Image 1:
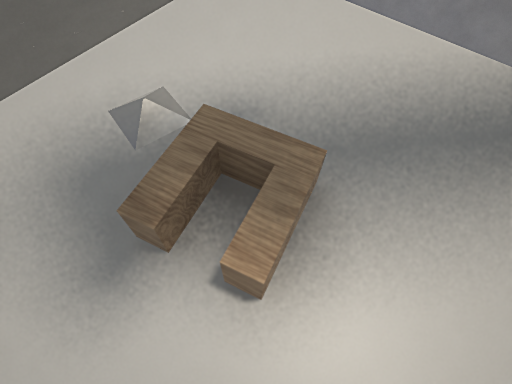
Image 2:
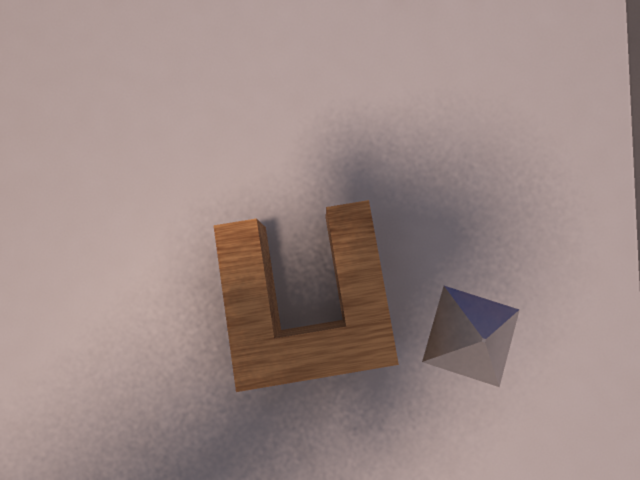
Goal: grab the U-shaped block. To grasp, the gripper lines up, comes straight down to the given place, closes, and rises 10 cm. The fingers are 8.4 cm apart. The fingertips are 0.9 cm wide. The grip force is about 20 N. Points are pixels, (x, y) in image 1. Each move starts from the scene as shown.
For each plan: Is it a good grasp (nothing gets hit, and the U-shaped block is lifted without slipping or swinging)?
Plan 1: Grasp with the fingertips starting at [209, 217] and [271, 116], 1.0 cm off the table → Yes.
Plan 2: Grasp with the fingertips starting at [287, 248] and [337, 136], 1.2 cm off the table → No.
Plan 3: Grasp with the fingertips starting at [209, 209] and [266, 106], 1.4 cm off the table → Yes.
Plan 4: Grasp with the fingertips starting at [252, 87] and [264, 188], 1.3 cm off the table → No.
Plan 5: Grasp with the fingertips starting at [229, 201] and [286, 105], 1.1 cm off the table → Yes.
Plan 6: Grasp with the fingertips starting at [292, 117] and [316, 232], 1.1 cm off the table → No.
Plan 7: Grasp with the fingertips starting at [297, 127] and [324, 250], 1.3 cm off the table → No.
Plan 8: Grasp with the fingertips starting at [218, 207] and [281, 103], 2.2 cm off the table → Yes.
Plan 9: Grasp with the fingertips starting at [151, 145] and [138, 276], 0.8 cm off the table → No.
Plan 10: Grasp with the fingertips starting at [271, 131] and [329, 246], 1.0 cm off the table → No.
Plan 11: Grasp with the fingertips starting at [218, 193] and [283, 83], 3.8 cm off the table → No.
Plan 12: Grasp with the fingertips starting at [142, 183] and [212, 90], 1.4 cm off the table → No.
